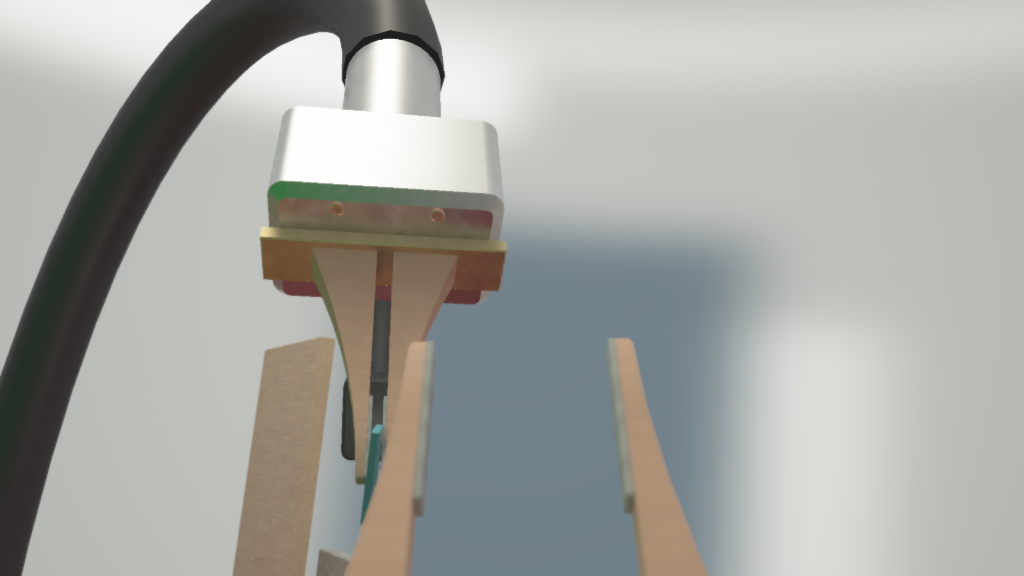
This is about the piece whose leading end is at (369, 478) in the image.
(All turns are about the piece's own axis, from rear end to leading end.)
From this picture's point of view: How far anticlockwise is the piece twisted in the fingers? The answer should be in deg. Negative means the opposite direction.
-4
